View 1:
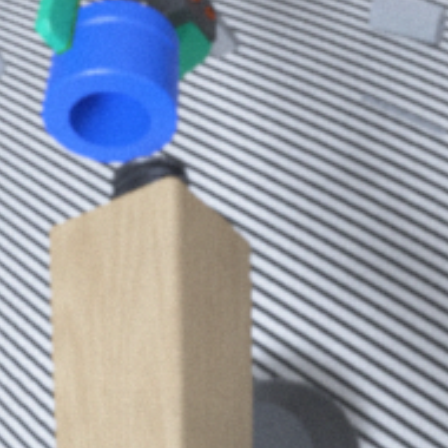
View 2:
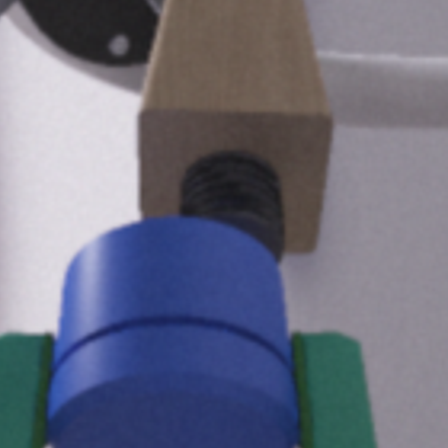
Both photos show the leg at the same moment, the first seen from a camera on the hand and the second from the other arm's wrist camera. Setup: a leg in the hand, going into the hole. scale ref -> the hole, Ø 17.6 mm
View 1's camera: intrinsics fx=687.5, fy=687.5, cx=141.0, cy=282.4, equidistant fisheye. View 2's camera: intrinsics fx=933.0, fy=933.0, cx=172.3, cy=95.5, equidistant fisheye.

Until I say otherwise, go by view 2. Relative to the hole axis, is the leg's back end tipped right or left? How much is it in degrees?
3° right

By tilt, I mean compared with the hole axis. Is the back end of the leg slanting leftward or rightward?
It slants rightward.

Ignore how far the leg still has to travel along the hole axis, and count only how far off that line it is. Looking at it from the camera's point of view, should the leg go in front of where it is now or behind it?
front

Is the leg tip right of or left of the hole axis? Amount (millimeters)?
8.0 mm right

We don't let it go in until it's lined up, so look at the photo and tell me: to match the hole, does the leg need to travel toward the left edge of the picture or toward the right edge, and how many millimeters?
Toward the left edge, 8.0 mm

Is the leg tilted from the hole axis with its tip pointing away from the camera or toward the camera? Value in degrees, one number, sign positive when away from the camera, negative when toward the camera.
-2

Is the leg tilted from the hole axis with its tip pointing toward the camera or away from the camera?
Toward
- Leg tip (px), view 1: [150, 176]
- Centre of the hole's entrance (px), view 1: [109, 120]
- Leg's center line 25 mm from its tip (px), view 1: [153, 286]
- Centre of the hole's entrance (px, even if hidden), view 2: [172, 292]
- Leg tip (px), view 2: [230, 253]
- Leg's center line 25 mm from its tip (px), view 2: [232, 144]
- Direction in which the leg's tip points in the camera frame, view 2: [-0.06, 0.58, -0.81]
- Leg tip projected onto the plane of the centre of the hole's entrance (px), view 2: [234, 317]
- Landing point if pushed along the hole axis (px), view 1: [153, 133]

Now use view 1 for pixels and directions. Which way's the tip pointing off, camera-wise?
Toward the camera.

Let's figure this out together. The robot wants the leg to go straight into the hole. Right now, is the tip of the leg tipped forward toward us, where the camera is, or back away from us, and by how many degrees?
Forward toward us, 2 degrees.
